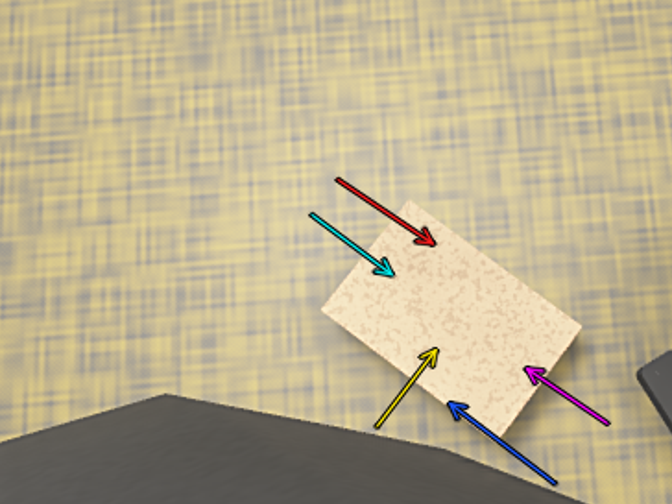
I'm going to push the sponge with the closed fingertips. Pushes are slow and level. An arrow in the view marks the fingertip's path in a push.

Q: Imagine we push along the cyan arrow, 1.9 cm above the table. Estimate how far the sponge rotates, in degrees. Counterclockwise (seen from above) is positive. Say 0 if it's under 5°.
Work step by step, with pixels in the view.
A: The push goes from (311, 214) to (391, 274).
In the view, it goes mostly right.
The center of mass is at (453, 322).
The push's line passes through the center of mass.
Pushing right, through the center of mass, slides it with almost no turn.
Answer: 0
